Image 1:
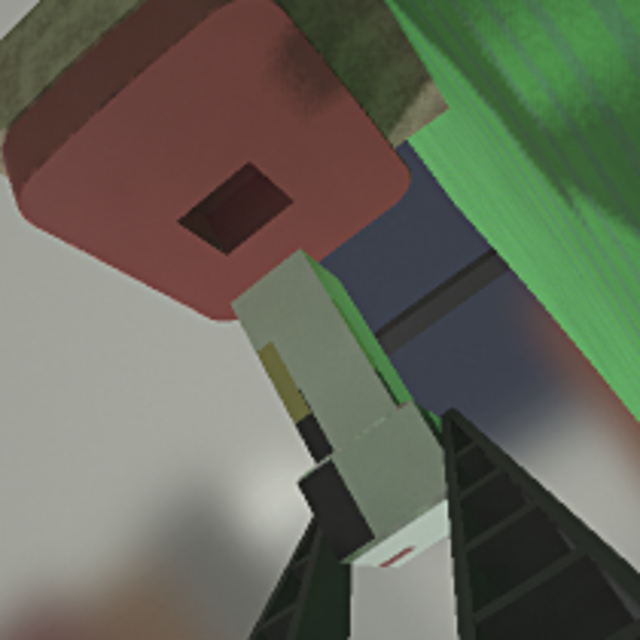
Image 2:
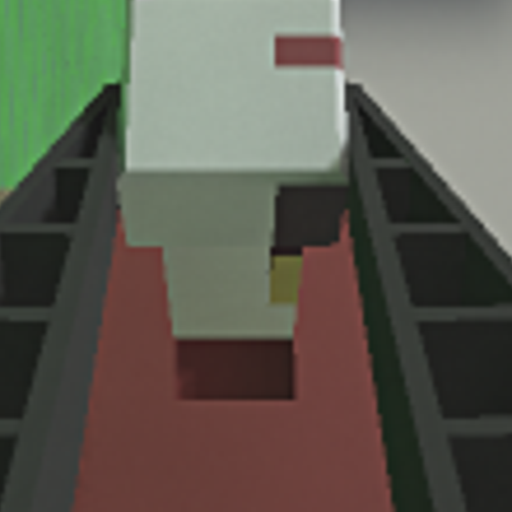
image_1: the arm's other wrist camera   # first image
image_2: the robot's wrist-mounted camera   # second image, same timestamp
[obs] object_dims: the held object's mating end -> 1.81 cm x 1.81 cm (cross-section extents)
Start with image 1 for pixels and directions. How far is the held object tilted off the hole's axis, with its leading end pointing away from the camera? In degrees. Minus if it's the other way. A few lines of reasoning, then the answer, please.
If it were straight, the held object would be seen about 57° from end-on
It's seen about 57° from end-on
Its back end leans 57 - 57 = 0°
=> 0
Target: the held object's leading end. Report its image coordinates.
[286, 291]
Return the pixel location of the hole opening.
[237, 211]
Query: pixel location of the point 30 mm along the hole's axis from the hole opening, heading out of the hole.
[293, 308]
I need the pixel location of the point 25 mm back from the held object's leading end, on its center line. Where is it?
[340, 384]
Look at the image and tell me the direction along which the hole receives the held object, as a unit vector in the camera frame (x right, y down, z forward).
[-0.48, -0.82, 0.32]
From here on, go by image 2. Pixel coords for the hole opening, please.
[234, 342]
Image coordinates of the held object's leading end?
[233, 282]
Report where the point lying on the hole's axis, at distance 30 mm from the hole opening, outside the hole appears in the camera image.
[234, 275]
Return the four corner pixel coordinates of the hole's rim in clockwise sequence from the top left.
[176, 288], [292, 288], [295, 399], [173, 399]
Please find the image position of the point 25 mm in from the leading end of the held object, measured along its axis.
[232, 211]
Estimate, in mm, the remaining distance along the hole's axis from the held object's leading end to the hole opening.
24.7 mm
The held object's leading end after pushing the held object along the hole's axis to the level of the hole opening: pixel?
[233, 336]
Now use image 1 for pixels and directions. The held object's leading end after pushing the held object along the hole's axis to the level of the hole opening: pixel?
[240, 212]
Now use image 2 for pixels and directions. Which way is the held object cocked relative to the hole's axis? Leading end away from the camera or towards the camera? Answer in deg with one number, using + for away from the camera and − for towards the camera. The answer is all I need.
0
